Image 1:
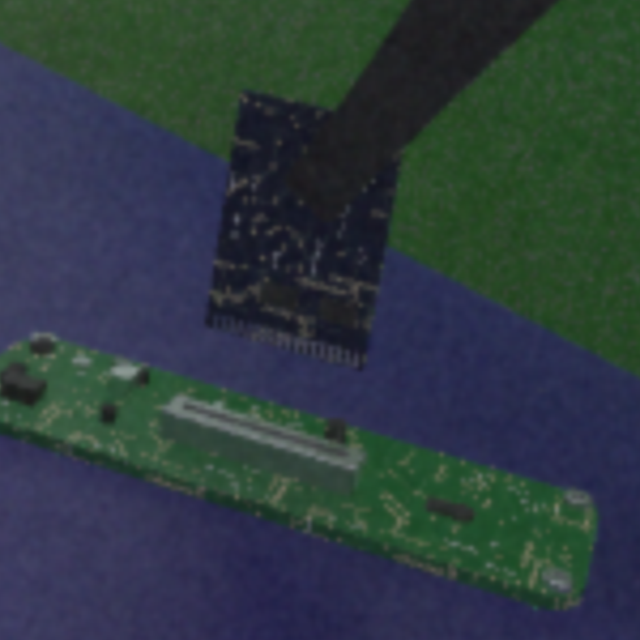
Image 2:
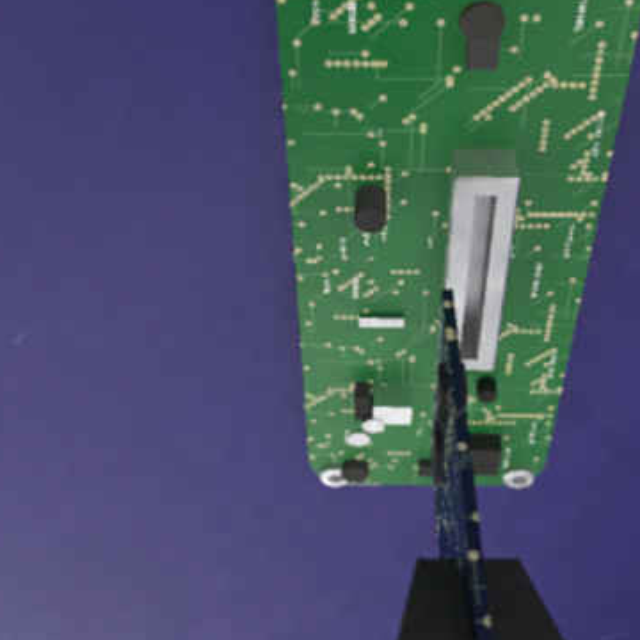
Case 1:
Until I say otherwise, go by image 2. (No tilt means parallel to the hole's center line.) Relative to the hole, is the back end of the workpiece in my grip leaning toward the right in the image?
Yes
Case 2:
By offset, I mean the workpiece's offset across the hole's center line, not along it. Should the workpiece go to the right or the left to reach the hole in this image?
The right
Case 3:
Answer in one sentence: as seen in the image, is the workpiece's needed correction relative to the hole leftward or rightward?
Its needed correction is rightward.
